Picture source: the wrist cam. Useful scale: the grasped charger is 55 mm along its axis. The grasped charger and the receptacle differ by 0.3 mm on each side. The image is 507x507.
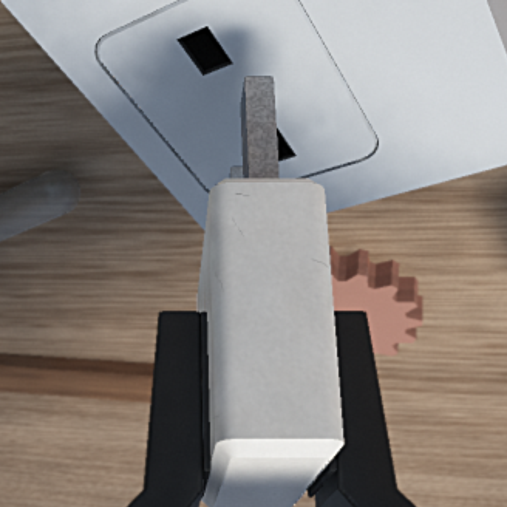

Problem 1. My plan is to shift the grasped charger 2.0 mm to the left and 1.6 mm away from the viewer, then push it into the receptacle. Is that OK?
No. Swing the grasped charger's rear end 9° to the left and 8° toward the viewer, pivoting on its tip. Turn it 35° anticlockwise, as seen from its rear end. Then make that move, and guide it straight in.
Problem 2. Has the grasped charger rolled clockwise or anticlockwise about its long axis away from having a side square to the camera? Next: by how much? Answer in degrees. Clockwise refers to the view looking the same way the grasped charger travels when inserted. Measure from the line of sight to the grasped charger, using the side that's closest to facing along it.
Clockwise, 8°
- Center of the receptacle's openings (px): x=240, y=101
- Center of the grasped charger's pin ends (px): x=248, y=135
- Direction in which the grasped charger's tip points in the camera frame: [0.00, -0.94, 0.33]
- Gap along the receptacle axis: 8.3 mm
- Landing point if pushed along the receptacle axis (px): x=254, y=95
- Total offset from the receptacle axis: 2.5 mm
